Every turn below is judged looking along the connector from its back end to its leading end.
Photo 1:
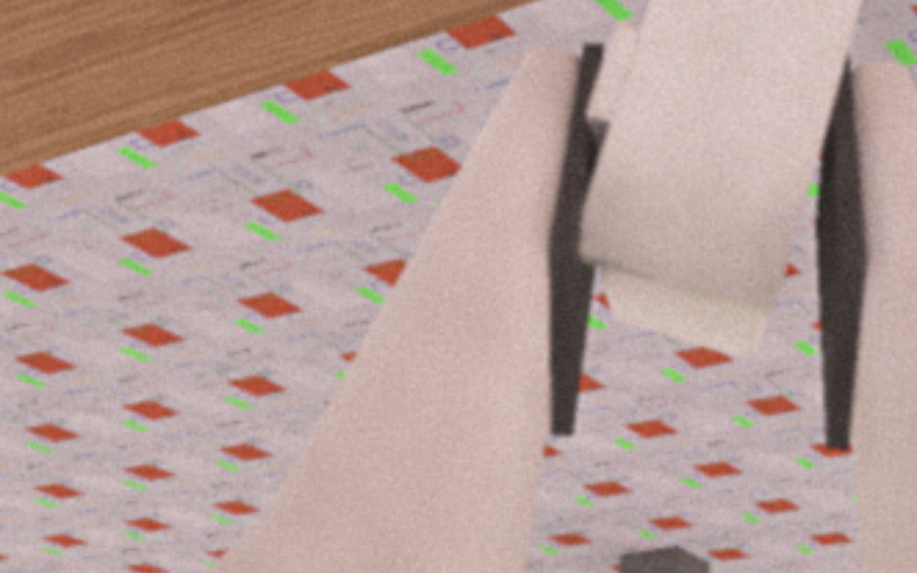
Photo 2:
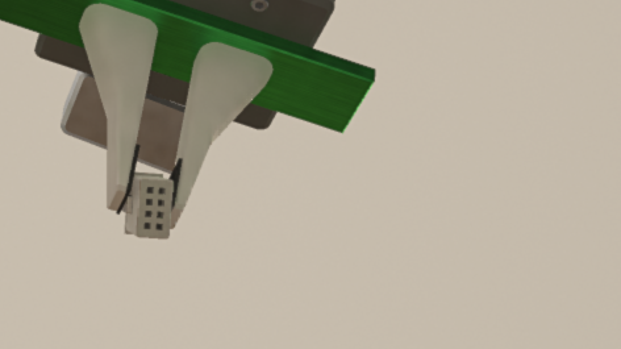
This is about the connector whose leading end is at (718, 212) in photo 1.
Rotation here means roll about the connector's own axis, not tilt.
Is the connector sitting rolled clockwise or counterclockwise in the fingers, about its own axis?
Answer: clockwise
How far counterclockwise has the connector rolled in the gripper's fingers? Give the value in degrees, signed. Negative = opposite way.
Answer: -14
